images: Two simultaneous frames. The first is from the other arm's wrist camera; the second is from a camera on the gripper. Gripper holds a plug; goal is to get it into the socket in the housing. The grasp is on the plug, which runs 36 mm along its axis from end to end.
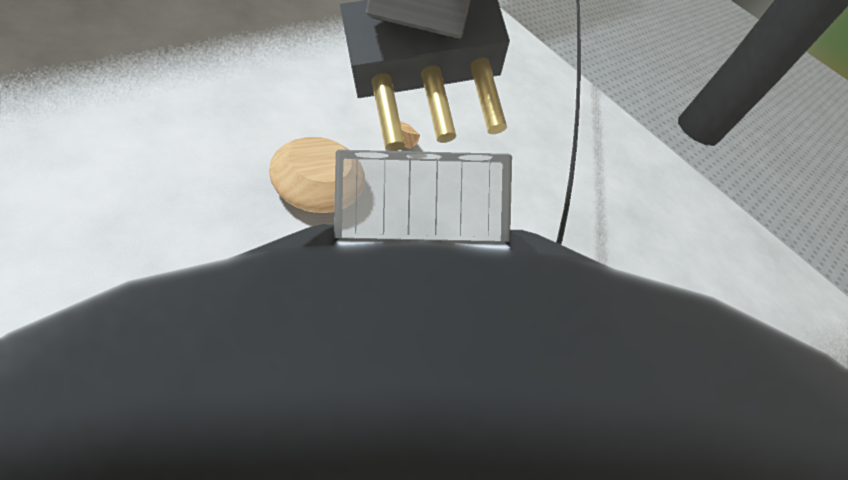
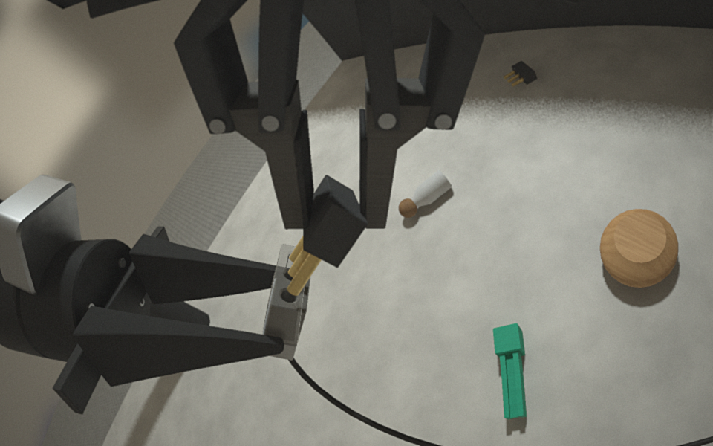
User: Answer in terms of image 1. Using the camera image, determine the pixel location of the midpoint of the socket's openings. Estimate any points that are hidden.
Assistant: (423, 156)
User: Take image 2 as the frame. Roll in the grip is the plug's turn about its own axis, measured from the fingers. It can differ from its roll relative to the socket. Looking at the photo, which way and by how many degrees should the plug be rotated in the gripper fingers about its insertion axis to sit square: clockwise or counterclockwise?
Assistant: clockwise, 9°
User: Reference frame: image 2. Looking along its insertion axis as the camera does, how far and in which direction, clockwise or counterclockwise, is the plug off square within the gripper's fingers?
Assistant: It's 9° counterclockwise off square in the fingers.
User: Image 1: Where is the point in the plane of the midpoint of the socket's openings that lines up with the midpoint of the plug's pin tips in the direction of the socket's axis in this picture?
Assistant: (446, 157)
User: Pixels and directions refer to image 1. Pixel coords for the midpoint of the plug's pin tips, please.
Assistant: (446, 137)
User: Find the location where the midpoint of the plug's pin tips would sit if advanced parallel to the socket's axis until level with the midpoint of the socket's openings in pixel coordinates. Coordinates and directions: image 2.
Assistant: (291, 282)
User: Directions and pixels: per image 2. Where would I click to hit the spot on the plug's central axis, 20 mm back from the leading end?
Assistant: (320, 232)
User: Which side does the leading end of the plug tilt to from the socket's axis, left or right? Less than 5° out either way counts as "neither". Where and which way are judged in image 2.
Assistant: left
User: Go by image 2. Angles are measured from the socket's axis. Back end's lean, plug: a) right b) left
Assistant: a
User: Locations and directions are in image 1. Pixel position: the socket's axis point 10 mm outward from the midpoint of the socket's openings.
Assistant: (424, 112)
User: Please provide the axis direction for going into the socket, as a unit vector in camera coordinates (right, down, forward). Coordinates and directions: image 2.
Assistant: [-0.28, 0.82, 0.50]
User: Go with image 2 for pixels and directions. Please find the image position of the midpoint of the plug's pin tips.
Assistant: (293, 274)
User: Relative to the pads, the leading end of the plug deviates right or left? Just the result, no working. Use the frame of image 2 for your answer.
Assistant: left
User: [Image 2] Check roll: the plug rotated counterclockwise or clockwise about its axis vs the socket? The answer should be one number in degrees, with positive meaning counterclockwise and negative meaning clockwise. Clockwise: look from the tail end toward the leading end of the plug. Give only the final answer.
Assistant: +1
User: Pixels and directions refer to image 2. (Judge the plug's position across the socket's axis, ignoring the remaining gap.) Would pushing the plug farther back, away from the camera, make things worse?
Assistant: No
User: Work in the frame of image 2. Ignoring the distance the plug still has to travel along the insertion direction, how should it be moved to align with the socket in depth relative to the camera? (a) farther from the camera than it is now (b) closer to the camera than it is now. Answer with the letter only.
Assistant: a
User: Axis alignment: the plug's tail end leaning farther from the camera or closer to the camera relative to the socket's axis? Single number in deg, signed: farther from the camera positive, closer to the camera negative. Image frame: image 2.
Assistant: +13
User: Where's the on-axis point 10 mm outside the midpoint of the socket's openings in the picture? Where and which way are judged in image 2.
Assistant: (297, 254)
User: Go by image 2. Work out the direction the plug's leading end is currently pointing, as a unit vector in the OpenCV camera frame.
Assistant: [-0.55, 0.80, 0.23]
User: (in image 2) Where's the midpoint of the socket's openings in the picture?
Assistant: (292, 274)
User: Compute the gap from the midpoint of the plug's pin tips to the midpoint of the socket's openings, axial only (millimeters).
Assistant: 4.4
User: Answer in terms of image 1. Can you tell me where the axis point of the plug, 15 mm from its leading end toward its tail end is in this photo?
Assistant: (433, 82)
